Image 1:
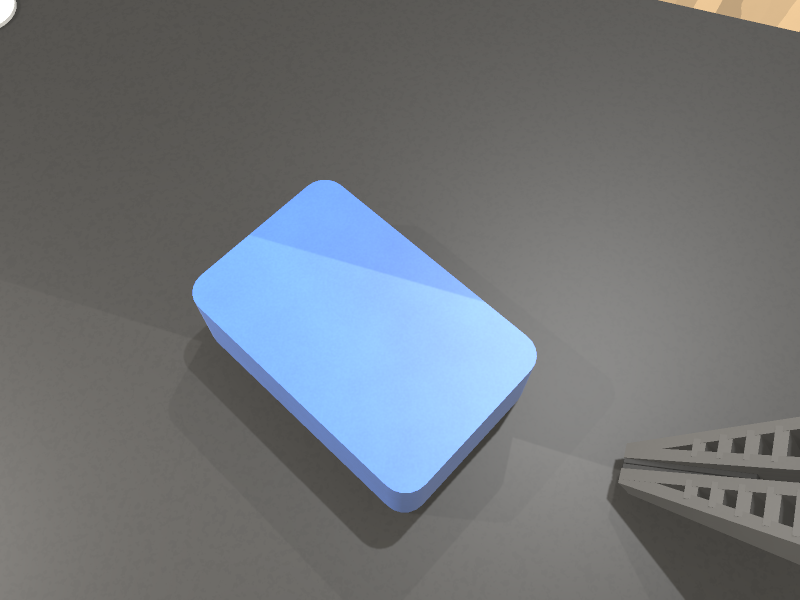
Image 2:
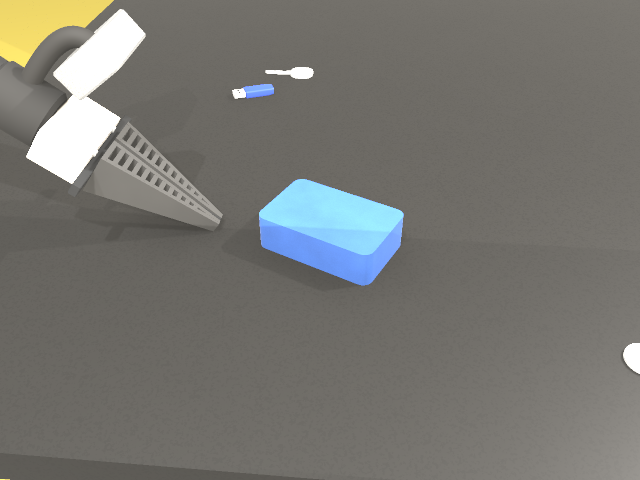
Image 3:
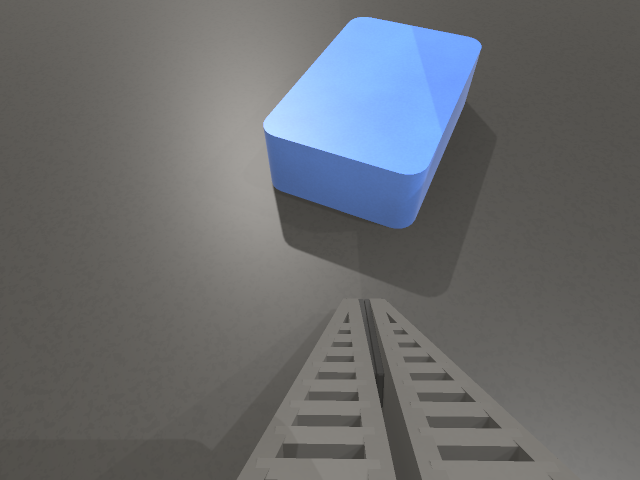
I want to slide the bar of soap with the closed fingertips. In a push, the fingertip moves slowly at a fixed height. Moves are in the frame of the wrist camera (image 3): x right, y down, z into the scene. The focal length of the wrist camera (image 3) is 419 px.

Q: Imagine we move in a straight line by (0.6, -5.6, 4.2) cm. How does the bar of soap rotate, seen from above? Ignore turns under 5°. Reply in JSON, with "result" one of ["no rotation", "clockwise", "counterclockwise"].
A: {"result": "no rotation"}

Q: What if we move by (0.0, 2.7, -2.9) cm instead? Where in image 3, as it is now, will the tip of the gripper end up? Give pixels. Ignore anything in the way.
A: (376, 450)
